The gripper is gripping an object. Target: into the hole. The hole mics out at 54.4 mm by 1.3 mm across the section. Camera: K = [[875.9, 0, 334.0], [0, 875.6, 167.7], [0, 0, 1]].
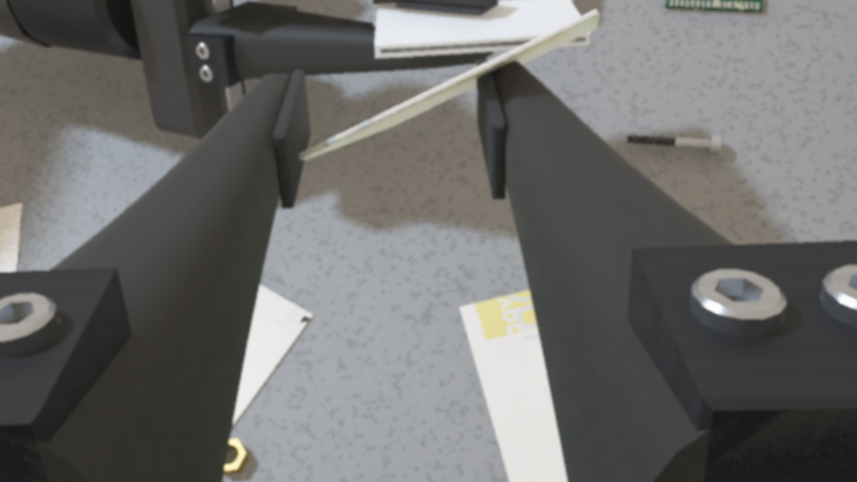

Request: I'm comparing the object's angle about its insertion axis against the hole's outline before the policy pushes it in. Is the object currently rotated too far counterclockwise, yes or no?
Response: Yes.
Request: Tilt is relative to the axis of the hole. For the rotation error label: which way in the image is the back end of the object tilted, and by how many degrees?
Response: Left, 7°
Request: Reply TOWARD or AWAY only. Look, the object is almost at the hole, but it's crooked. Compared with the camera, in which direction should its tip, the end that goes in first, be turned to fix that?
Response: TOWARD
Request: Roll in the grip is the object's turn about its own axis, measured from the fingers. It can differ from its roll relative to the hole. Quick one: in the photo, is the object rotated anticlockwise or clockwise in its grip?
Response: It's rotated anticlockwise in its grip.
